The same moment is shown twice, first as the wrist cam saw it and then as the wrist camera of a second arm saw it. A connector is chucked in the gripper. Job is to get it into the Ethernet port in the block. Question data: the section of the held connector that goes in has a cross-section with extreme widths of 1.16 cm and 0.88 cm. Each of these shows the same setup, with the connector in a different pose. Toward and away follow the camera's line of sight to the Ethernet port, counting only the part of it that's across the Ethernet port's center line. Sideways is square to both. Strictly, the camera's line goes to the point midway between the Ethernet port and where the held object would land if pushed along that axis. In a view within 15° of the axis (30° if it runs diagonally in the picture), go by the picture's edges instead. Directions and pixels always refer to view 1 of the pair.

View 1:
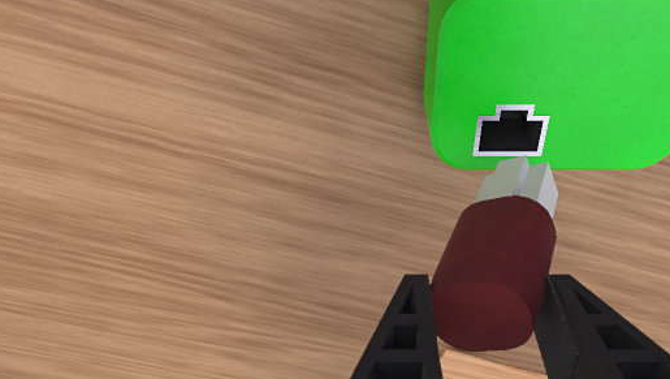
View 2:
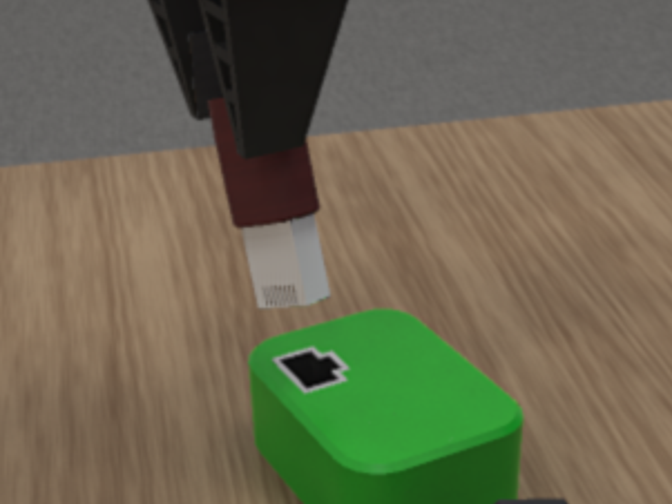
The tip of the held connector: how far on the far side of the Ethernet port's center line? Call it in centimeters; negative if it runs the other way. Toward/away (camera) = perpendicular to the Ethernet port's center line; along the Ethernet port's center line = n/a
0.17
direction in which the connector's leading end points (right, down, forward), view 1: [0.36, -0.58, 0.73]

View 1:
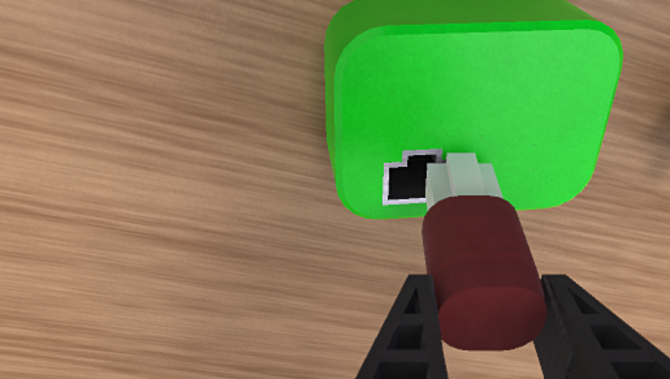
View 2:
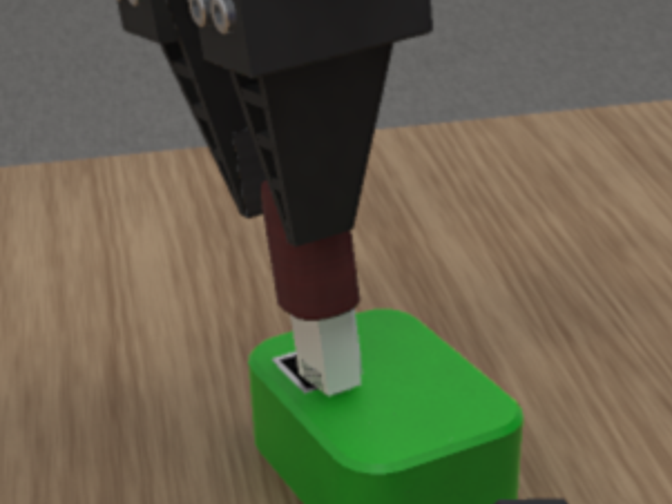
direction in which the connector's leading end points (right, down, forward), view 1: [0.00, -0.62, 0.78]

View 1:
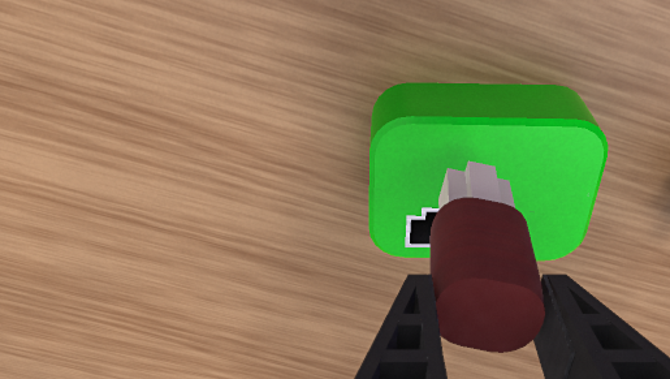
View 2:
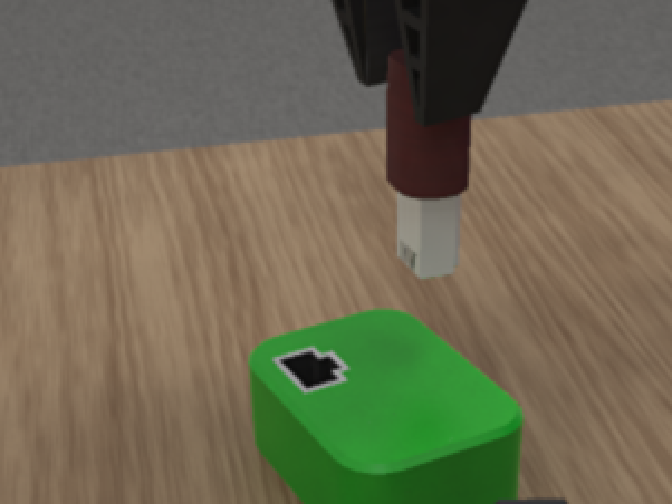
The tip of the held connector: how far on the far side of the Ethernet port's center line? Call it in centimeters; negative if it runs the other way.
-2.07
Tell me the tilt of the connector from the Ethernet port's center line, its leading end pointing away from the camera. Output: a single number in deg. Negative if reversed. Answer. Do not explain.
3.2
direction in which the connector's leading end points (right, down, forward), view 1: [0.10, -0.56, 0.82]
